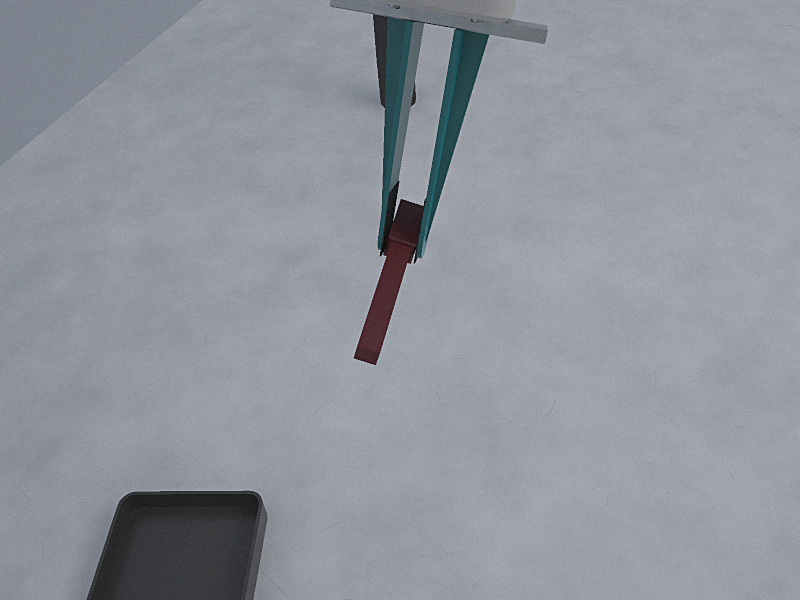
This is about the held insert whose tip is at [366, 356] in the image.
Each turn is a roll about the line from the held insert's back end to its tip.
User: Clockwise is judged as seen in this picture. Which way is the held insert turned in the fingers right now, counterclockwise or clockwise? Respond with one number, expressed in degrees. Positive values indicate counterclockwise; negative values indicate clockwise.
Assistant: -9

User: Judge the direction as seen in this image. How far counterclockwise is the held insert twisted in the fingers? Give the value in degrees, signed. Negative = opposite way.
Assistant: -9

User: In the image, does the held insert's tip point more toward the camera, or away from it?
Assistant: toward

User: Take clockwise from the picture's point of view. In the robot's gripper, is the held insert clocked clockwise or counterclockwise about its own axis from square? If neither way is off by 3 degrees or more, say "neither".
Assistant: clockwise
